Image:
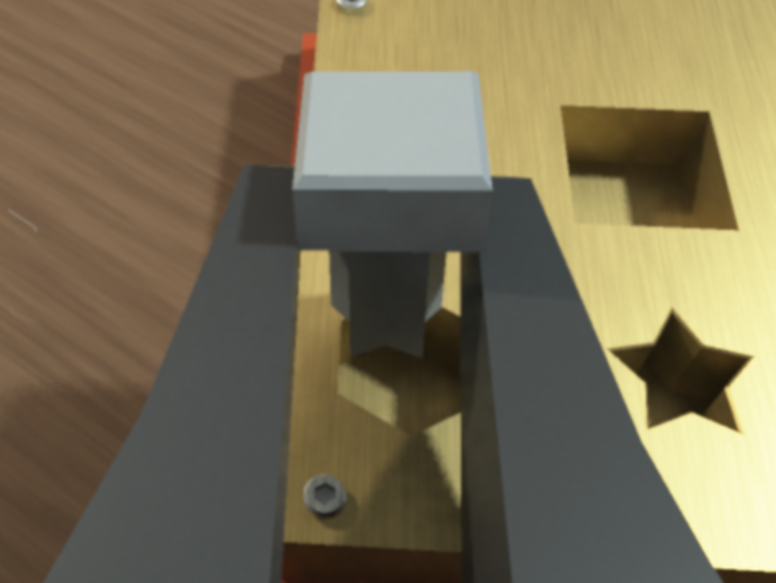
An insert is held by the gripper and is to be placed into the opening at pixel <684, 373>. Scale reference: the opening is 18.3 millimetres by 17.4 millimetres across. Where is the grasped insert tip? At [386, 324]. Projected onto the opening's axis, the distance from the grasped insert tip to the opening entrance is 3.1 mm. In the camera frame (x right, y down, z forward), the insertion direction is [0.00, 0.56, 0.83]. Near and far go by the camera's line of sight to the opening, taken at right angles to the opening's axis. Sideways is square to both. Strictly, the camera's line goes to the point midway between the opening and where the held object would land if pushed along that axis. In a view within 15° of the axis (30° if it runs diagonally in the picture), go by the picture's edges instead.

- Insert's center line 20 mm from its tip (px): [389, 212]
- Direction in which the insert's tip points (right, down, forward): [0.04, 0.69, 0.72]
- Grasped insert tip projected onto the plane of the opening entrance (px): [384, 336]
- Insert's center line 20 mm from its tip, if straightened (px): [397, 234]
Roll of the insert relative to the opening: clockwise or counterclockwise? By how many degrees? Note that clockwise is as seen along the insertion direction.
0°
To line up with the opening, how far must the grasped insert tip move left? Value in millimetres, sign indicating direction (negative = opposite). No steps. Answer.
-37
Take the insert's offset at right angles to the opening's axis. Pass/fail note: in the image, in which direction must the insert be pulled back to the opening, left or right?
Right
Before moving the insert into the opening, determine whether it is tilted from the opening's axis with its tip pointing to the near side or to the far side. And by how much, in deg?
8° to the near side
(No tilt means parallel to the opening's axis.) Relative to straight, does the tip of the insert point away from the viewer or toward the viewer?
toward
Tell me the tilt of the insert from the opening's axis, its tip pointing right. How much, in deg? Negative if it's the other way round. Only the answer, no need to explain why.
6
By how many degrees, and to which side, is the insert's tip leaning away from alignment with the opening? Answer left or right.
6 degrees, right
